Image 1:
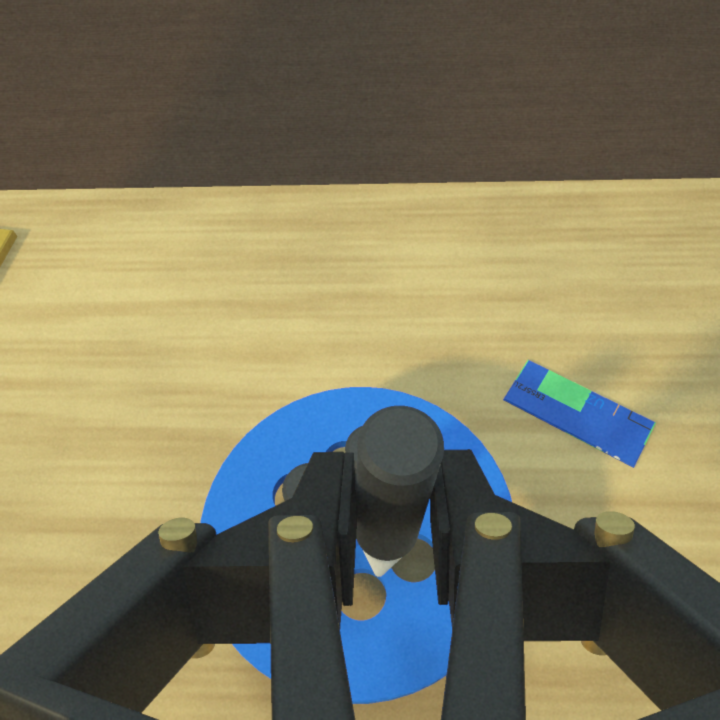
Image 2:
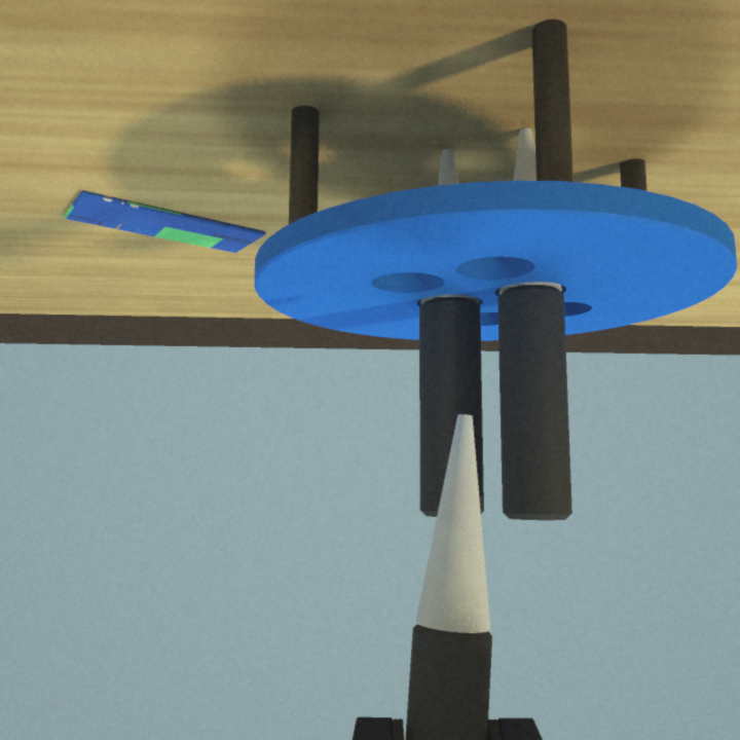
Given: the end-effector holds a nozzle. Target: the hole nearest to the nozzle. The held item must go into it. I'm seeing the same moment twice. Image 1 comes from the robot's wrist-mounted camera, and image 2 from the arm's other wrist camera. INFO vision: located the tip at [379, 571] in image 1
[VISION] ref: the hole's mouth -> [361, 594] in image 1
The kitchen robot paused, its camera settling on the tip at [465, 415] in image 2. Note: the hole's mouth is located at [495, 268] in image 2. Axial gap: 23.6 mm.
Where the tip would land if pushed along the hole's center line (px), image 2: [462, 267]
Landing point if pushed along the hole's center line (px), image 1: [382, 596]
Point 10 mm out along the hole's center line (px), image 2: [496, 330]
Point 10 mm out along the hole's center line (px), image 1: [358, 584]
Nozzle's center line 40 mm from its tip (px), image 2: [448, 692]

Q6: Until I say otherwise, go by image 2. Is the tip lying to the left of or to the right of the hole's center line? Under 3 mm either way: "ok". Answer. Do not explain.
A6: Left

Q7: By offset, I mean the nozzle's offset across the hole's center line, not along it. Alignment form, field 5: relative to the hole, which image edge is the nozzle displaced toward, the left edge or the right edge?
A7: Left edge

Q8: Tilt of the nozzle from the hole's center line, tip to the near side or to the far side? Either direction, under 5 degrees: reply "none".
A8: none

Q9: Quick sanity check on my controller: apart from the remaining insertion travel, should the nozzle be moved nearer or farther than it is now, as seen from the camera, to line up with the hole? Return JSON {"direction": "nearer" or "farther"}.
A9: {"direction": "farther"}
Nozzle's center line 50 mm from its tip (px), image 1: [392, 493]
